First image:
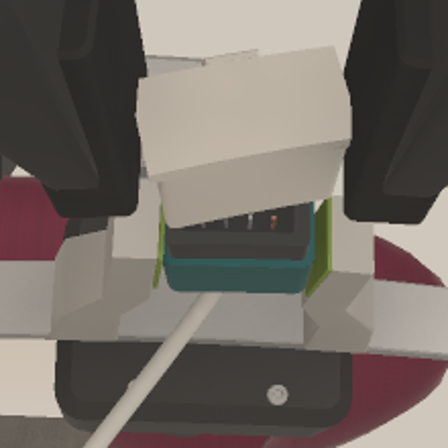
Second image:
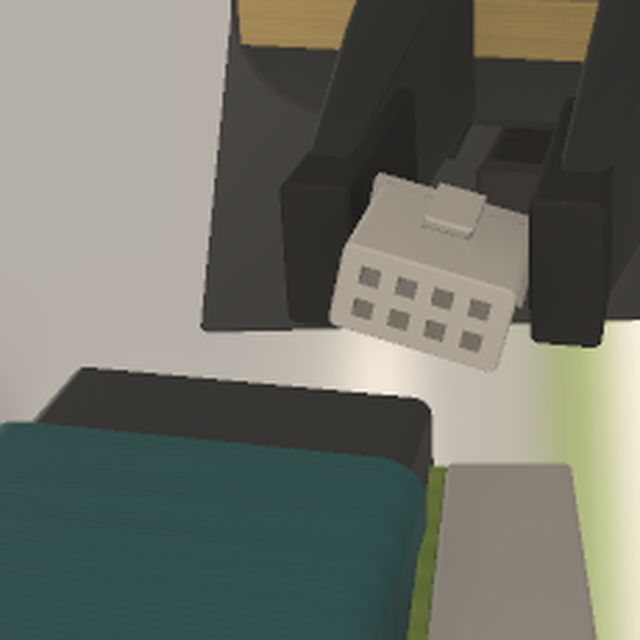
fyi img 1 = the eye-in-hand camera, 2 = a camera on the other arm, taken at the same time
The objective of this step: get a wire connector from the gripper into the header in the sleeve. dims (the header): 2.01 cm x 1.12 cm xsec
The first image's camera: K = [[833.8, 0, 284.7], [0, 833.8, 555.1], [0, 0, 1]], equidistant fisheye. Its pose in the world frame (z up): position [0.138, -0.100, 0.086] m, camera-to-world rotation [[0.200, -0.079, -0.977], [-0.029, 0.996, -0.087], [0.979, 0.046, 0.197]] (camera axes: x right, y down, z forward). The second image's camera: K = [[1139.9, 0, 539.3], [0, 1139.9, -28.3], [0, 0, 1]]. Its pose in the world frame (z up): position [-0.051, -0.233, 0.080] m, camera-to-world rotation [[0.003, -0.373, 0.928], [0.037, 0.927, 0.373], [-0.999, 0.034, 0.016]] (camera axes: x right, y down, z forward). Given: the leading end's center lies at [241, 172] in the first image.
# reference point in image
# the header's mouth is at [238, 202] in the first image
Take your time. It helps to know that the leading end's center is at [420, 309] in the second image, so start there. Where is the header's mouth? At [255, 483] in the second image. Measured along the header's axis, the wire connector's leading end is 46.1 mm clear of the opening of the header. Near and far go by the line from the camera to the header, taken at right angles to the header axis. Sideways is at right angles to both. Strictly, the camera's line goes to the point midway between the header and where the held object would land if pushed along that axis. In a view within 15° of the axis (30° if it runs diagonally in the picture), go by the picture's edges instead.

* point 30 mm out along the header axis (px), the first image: [240, 122]
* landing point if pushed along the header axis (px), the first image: [238, 286]
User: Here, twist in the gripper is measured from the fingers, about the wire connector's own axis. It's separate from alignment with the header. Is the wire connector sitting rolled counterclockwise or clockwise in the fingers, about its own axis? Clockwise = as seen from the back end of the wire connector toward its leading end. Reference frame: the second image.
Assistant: counterclockwise
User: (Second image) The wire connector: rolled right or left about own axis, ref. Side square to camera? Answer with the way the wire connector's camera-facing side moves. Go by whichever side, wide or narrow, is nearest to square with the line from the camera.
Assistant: left
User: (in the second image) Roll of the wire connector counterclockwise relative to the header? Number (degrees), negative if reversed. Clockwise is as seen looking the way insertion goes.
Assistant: 14
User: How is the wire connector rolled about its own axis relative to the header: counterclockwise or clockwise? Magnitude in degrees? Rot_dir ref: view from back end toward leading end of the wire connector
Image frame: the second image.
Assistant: 14 deg counterclockwise
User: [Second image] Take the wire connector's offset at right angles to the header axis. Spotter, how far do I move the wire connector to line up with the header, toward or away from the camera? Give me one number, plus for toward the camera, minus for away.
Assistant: +14.6 mm
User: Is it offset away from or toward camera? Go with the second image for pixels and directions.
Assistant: Away
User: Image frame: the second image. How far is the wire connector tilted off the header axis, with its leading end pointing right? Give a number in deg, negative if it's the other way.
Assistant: 0
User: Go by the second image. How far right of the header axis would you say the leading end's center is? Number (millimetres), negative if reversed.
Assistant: 6.2
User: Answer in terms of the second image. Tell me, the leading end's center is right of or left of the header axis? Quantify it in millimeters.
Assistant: 6.2 mm right
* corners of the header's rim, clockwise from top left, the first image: [182, 173], [296, 175], [296, 233], [179, 231]
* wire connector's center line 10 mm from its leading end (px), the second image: [440, 262]
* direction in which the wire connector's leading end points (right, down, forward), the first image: [-0.06, -0.02, 1.00]
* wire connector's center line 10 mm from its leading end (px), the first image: [243, 134]
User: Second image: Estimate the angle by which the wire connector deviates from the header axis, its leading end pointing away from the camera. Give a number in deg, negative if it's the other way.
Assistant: 0
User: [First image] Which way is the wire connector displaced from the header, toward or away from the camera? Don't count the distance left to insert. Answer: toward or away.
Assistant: toward
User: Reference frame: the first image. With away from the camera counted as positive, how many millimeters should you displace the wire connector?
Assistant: 15.8 mm
